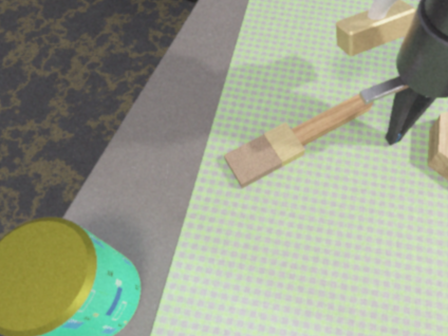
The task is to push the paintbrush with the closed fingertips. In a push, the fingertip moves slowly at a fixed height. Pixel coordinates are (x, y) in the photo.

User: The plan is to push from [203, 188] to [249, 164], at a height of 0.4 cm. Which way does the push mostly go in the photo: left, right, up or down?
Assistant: right

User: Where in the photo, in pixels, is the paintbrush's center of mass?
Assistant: [294, 138]

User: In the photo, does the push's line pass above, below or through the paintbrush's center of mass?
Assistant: Through it

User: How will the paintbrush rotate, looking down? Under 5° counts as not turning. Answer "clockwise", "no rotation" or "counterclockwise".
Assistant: no rotation
